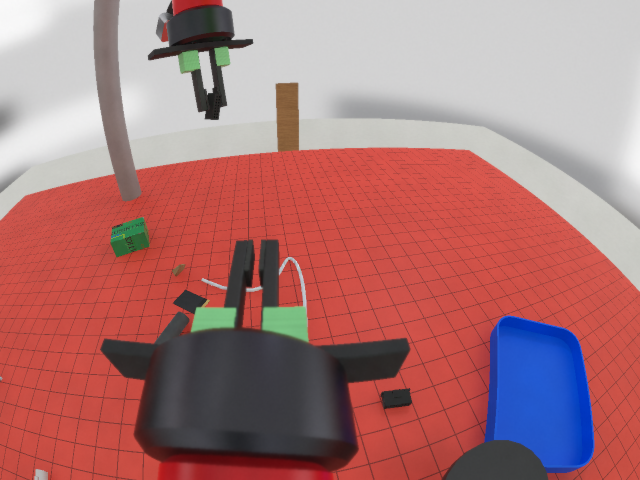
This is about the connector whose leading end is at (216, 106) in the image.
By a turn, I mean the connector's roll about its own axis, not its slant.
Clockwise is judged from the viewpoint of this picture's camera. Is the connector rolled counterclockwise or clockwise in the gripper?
clockwise

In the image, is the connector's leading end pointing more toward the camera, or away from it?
toward

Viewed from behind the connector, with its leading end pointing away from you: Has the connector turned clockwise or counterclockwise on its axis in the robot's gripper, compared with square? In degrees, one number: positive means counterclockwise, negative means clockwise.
16

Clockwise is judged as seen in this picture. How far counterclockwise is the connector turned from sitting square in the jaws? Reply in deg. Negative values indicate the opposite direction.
-16
